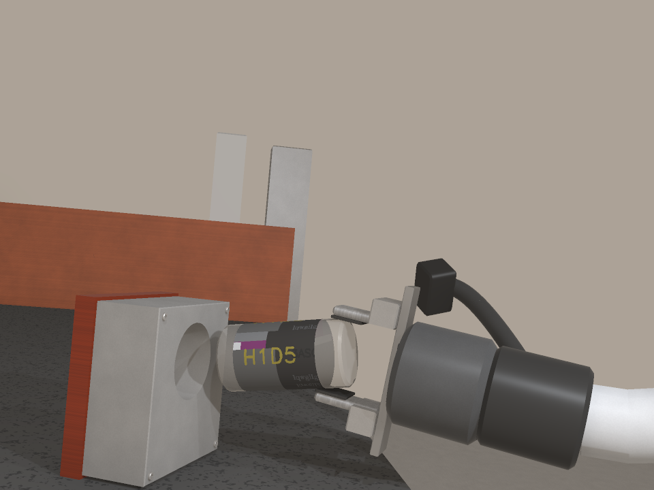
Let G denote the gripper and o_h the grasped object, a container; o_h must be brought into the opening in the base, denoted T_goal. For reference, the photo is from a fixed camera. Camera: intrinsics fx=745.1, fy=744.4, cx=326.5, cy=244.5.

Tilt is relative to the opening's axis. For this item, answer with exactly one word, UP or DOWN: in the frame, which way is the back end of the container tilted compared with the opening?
UP
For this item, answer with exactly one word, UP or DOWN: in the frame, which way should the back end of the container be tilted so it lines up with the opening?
DOWN
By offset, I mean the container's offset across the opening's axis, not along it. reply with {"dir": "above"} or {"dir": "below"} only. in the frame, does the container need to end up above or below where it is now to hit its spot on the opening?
{"dir": "below"}
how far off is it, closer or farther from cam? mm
farther, 27.4 mm
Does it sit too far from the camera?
Yes.
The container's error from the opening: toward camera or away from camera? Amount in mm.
Away from camera, 27.4 mm.
